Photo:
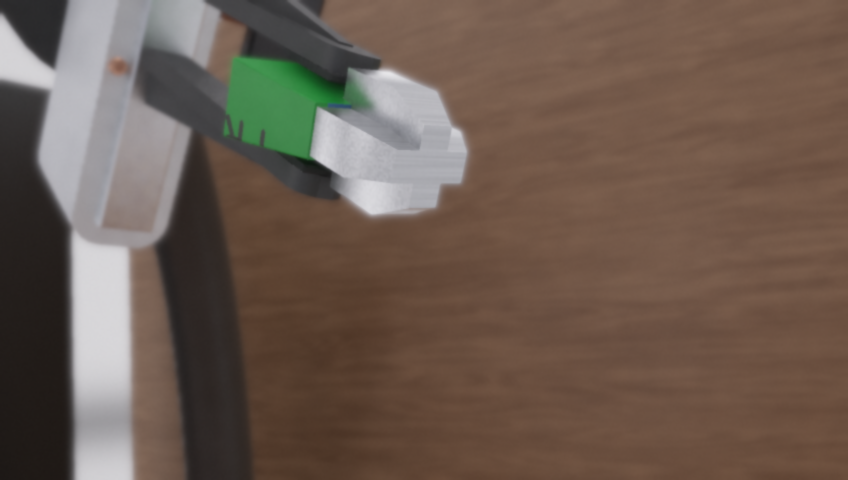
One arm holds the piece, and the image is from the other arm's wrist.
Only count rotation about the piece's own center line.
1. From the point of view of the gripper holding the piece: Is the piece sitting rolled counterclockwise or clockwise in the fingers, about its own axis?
clockwise
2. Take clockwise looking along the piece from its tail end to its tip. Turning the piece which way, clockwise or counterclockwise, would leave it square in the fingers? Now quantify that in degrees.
counterclockwise, 7°
